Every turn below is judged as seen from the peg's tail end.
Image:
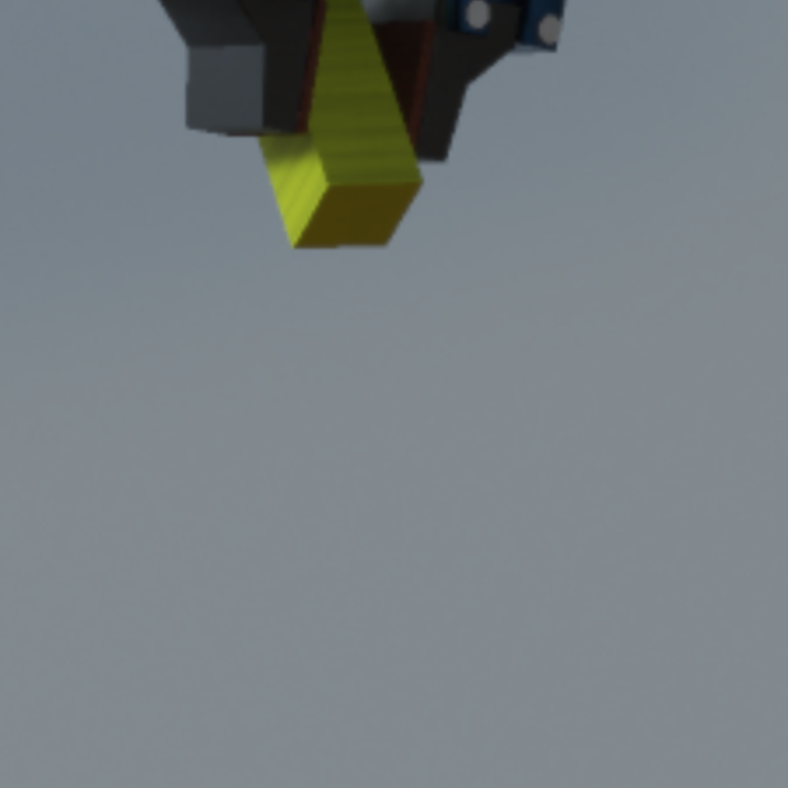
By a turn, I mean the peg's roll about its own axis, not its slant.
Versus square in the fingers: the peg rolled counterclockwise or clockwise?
clockwise
